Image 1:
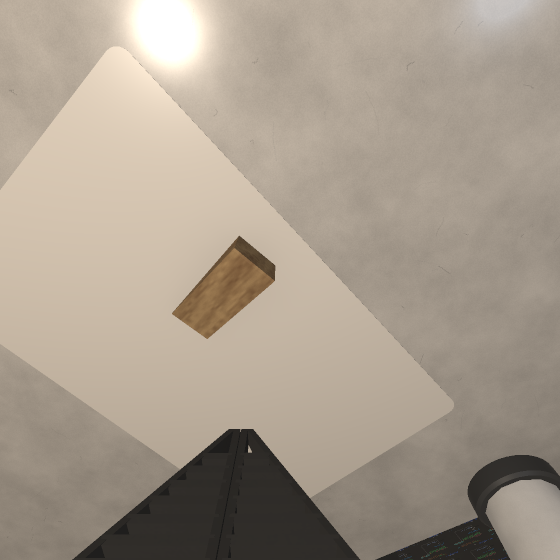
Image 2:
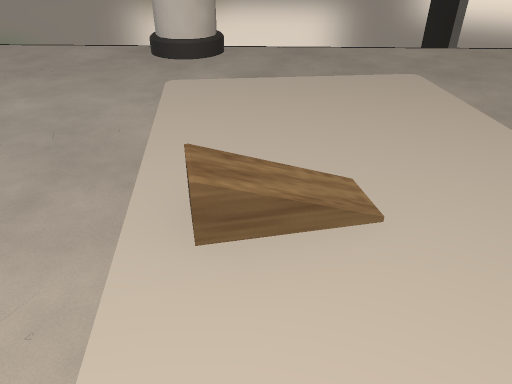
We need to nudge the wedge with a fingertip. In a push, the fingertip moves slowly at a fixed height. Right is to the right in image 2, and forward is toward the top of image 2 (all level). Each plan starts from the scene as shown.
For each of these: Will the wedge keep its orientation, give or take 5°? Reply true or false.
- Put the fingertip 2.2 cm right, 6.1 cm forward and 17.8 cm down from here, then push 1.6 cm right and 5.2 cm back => false
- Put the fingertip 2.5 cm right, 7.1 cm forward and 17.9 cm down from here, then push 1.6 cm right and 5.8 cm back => false
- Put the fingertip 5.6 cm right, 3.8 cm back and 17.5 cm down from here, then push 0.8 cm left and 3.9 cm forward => true
